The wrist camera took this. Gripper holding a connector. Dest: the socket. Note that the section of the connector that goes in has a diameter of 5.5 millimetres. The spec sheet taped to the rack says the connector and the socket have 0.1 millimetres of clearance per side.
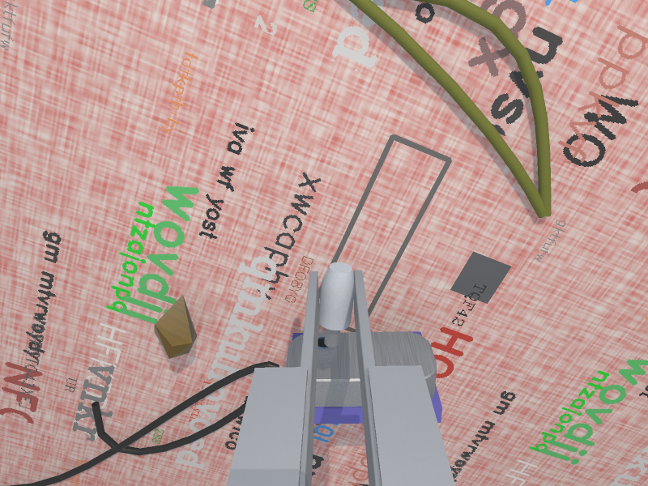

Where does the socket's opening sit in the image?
(323, 342)
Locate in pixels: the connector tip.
(331, 344)
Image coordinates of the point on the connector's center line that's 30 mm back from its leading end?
(339, 276)
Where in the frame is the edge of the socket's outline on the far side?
(322, 338)
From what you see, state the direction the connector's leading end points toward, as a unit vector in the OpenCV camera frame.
[-0.09, 0.91, 0.41]
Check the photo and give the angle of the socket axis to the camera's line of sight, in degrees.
53°
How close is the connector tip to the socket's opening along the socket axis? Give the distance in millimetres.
2.9 mm
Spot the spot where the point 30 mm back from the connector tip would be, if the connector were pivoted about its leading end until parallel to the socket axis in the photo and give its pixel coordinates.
(329, 275)
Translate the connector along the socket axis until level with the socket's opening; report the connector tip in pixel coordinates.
(331, 350)
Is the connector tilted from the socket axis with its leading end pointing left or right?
left
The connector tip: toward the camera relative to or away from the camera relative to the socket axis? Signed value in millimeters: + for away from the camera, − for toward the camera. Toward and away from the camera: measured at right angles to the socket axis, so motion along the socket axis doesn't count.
-5.2
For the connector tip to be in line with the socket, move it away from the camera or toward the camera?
away
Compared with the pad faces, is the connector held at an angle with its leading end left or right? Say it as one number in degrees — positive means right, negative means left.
-7
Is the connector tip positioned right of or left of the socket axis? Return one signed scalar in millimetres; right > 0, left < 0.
3.1
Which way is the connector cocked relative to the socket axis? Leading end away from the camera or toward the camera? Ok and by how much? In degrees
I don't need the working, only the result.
0°
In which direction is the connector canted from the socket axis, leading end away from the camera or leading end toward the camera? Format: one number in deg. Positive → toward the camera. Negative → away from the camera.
0
